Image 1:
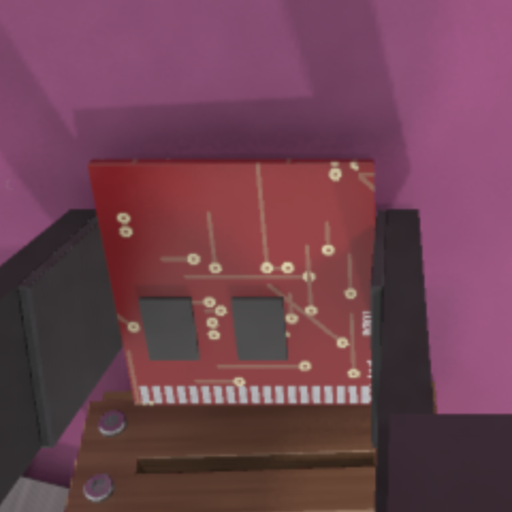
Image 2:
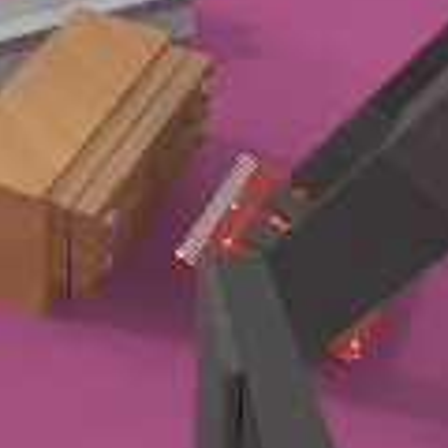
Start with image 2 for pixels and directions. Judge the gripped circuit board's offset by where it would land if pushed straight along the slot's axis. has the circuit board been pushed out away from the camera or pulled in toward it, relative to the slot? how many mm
pushed out away from the camera, 1.3 mm
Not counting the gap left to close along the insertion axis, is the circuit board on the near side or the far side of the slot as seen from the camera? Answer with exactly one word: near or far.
far
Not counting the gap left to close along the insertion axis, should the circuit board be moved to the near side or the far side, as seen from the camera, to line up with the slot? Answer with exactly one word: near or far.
near
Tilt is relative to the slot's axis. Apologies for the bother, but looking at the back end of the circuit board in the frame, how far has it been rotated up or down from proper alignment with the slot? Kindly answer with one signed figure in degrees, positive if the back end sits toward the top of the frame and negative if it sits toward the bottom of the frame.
-14°
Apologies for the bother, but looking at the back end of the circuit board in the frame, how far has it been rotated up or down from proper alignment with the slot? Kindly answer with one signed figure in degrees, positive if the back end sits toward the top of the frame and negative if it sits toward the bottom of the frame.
-14°
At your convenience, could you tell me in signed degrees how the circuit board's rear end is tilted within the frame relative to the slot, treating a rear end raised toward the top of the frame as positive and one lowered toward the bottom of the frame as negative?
-14°
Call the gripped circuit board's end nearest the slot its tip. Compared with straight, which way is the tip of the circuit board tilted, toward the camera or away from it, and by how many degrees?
Toward the camera, 12°
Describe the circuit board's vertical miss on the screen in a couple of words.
Too far down
